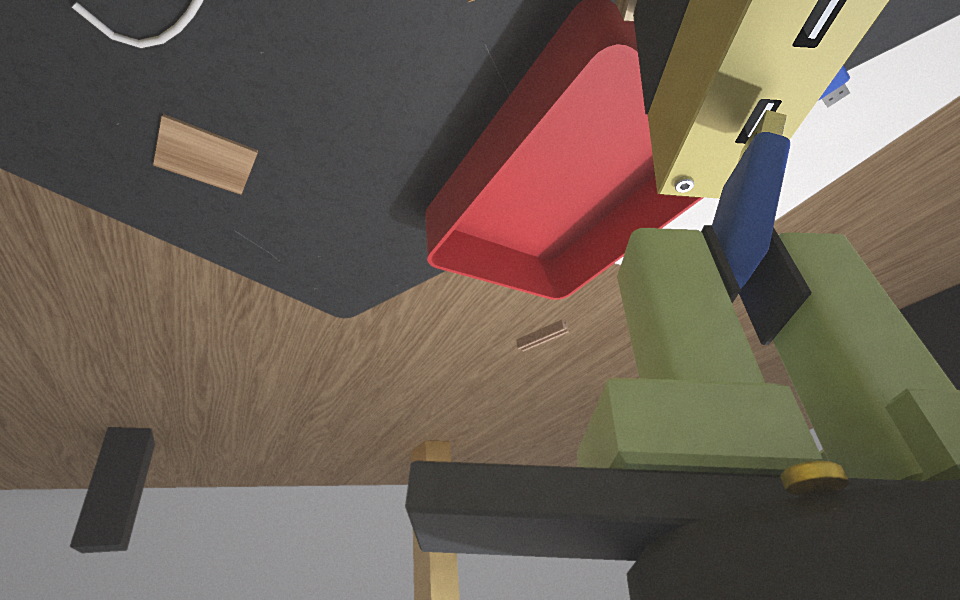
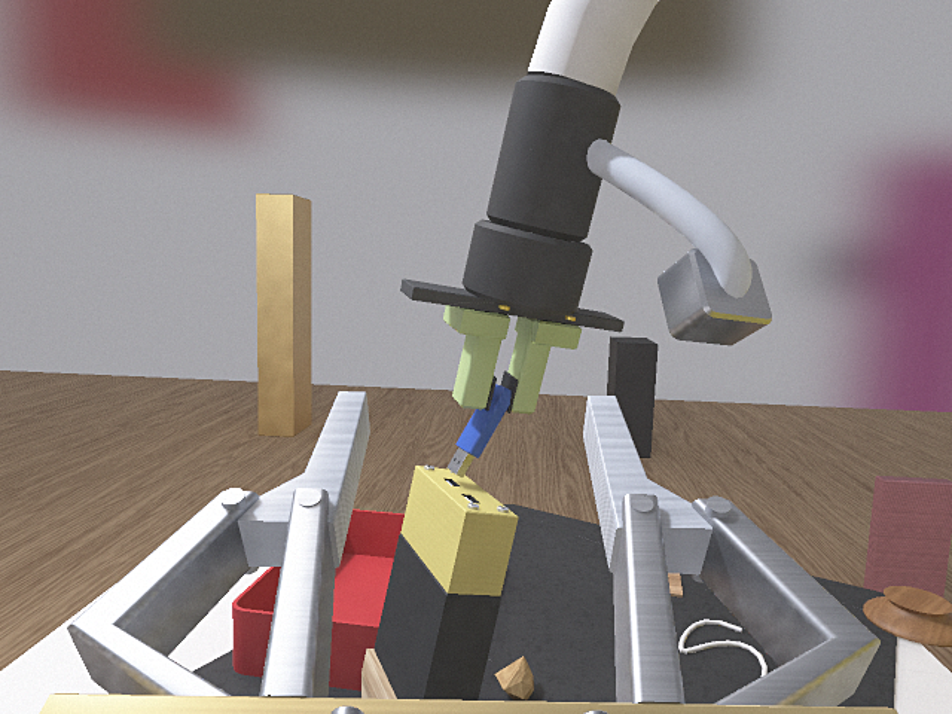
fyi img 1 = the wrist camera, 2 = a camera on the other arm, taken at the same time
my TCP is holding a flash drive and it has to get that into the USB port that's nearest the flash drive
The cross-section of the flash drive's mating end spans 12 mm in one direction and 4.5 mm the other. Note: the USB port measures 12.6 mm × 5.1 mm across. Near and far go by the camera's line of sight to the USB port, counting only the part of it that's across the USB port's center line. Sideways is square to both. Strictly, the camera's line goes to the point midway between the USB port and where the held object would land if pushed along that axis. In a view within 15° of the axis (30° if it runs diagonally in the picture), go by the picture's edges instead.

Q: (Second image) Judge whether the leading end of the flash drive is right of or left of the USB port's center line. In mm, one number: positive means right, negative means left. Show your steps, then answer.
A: Tip at (454, 473), USB port at (451, 482)
Gap along the axis ≈ 4.9 mm
Pushed straight in, it lands at (452, 482)
Its miss has a component of 0.7 px right
Scale that way ≈ 2.05 px/mm
Offset = 0.7 / 2.05 = 0.3 mm
Final answer: 0.3
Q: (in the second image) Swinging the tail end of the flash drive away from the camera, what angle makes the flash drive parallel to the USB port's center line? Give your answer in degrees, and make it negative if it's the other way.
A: -9
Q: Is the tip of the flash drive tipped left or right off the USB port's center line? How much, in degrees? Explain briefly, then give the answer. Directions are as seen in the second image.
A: Tip at (454, 473)
30 mm back along its center line: (485, 419)
If it were straight, that would be at (467, 413)
The difference has a component of 18.5 px right
At about 2.05 px/mm, that's 18.5 / 2.05 = 9.0 mm
Its tail end leans asin(9.0 / 30) = 17° that way, so its tip points left
Final answer: left, 17°
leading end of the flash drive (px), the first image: (763, 133)
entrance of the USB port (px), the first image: (757, 122)
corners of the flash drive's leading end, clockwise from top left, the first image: (766, 108), (787, 114), (759, 156), (740, 150)
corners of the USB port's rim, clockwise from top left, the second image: (442, 478), (452, 479), (461, 486), (451, 485)
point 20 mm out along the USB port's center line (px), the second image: (460, 442)
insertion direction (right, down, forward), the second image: [-0.22, 0.97, 0.05]
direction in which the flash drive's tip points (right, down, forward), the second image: [-0.50, 0.86, -0.11]
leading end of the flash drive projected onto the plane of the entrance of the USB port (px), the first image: (758, 120)
